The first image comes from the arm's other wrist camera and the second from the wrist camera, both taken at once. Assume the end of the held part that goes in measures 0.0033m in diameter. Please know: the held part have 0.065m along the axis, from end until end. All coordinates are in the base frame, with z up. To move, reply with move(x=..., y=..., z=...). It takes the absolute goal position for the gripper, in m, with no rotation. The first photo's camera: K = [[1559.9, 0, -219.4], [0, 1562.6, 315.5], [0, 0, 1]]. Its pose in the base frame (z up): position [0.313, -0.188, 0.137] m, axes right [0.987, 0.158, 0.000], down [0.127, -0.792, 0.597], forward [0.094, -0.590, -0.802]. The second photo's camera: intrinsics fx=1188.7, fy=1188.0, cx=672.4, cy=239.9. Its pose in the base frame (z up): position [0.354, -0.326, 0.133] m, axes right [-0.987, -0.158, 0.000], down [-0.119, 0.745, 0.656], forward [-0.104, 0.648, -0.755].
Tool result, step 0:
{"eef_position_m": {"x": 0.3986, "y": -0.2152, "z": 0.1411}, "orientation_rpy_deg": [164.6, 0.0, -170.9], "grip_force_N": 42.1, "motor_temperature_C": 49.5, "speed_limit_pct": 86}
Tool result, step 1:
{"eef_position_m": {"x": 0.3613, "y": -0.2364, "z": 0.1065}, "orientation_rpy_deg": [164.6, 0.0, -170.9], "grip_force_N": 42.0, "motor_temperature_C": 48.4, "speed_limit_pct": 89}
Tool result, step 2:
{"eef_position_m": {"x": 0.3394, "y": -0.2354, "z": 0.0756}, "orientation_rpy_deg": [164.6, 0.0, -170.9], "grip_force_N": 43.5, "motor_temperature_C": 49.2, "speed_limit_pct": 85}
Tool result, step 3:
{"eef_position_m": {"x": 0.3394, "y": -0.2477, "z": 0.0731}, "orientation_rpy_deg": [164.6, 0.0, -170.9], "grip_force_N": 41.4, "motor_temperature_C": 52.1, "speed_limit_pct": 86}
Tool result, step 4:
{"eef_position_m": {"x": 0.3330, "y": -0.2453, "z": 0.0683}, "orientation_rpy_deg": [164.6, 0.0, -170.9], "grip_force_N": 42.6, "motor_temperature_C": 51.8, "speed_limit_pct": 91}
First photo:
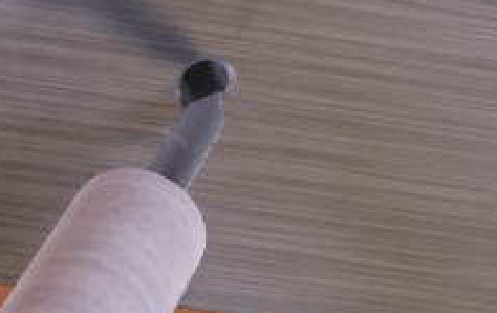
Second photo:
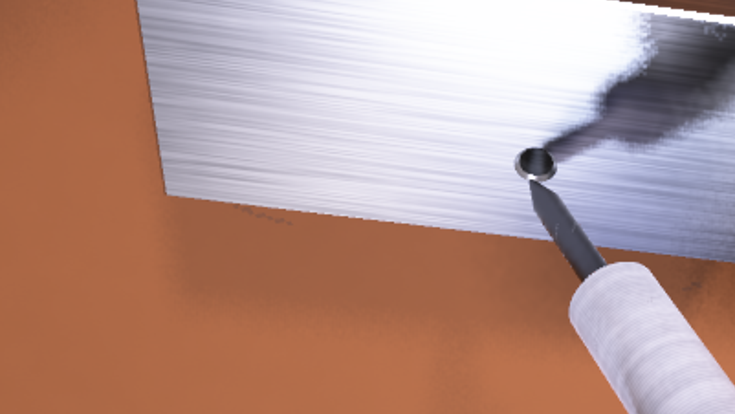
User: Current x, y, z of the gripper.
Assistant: {"x": 0.3330, "y": -0.2453, "z": 0.0683}
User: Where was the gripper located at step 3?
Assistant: {"x": 0.3394, "y": -0.2477, "z": 0.0731}
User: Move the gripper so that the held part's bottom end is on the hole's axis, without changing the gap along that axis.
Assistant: move(x=0.3326, y=-0.2458, z=0.0683)
